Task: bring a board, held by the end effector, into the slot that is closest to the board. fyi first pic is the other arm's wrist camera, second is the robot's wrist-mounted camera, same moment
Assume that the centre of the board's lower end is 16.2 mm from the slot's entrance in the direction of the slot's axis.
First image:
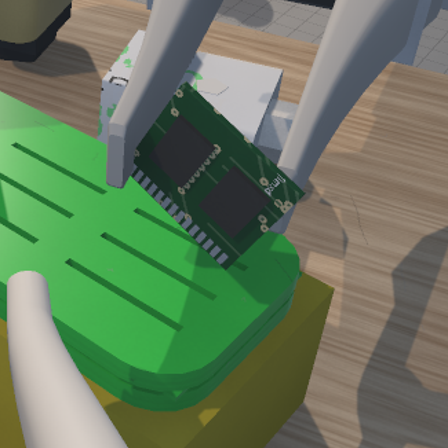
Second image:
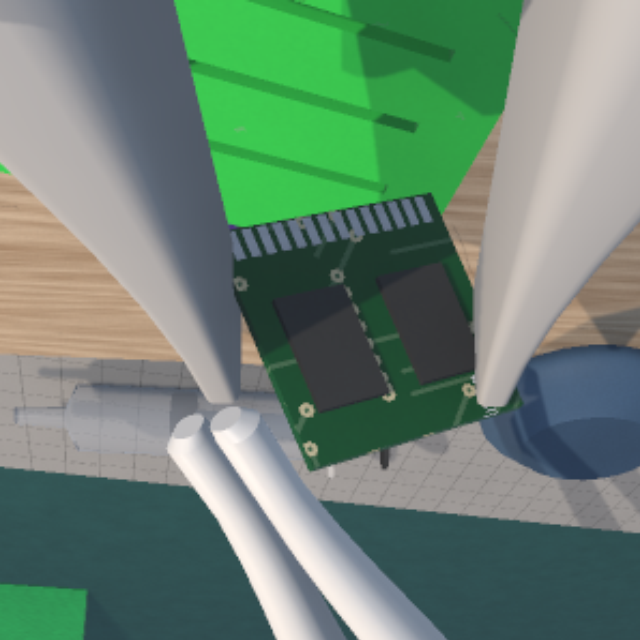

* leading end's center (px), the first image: [174, 216]
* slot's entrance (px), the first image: [156, 264]
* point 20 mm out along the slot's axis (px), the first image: [166, 193]
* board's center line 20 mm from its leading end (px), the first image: [217, 167]
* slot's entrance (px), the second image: [303, 96]
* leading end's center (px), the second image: [325, 214]
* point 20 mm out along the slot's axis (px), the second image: [300, 229]
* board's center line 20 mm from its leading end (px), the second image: [388, 359]
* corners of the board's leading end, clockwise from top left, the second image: [212, 232], [430, 191], [426, 198], [210, 239]
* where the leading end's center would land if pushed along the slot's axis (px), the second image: [327, 109]
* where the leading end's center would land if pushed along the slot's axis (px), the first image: [166, 274]

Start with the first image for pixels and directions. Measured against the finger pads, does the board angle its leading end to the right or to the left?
left

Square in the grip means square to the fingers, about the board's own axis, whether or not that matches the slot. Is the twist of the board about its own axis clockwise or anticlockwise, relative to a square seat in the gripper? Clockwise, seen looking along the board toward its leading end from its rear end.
clockwise

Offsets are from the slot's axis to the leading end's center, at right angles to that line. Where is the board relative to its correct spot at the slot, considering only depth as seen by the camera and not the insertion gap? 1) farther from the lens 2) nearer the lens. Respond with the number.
2

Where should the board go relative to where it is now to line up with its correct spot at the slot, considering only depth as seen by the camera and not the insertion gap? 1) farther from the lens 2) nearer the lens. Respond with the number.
1

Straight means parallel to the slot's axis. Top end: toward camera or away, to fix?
away

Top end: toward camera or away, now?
toward

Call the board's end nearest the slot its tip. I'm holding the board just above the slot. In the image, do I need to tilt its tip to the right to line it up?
Yes

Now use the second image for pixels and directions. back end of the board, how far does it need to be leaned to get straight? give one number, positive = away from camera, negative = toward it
-11°

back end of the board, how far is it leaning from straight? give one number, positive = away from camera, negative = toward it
+11°

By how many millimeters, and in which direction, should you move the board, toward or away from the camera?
1.8 mm toward the camera

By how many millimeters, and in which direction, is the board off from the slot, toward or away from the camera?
1.8 mm away from the camera
